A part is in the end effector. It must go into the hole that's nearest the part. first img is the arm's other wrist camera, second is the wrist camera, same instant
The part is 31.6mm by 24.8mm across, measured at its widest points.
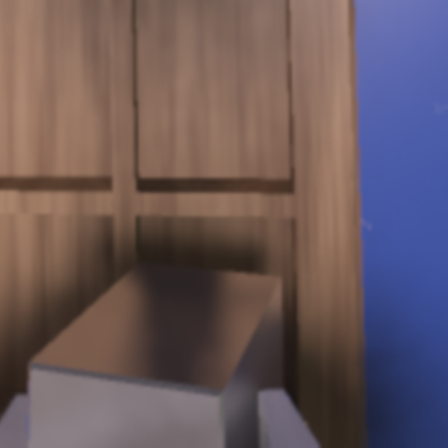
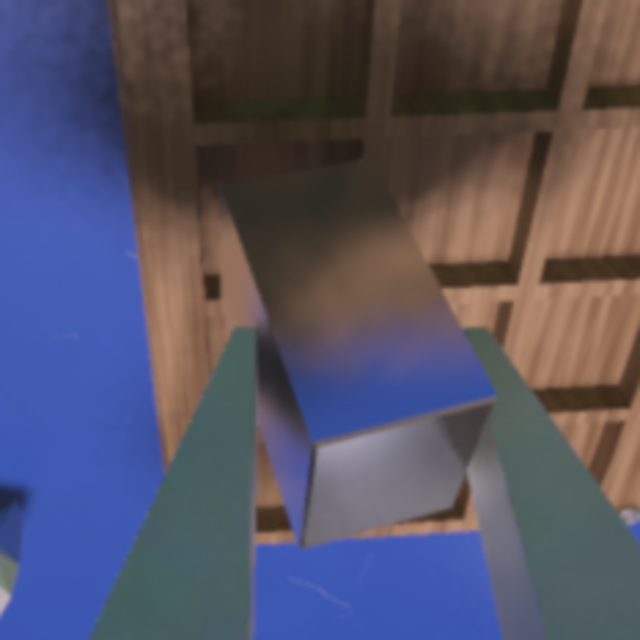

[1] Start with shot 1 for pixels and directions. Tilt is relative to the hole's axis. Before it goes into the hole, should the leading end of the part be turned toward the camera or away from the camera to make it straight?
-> toward
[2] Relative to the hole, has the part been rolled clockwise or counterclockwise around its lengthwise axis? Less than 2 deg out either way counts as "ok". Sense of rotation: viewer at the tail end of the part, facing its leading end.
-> ok
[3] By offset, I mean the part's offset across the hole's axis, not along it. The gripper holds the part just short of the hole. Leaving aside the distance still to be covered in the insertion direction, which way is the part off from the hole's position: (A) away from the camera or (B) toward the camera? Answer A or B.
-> A
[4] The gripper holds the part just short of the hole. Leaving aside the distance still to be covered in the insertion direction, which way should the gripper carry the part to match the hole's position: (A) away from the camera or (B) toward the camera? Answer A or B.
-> B
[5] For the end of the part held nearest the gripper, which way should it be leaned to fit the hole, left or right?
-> right
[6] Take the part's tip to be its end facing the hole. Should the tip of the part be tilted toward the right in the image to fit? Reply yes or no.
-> no
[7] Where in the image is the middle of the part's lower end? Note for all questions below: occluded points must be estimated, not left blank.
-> (209, 372)
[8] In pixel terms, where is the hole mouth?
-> (216, 317)
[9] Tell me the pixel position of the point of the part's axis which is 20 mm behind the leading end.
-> (178, 426)
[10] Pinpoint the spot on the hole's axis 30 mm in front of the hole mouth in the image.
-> (217, 430)
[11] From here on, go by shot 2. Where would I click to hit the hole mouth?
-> (279, 224)
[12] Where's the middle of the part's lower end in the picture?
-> (291, 236)
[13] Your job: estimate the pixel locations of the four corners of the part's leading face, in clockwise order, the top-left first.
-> (222, 186), (367, 158), (349, 279), (224, 306)
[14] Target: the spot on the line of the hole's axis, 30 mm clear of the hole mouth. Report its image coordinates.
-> (294, 346)
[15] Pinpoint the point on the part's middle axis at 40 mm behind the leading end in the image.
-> (376, 443)
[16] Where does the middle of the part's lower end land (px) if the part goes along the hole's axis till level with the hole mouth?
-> (287, 205)
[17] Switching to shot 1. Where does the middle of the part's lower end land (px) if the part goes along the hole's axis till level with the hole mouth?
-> (209, 342)
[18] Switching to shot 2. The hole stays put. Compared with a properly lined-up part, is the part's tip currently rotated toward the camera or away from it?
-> The tip is rotated 11° toward the camera.
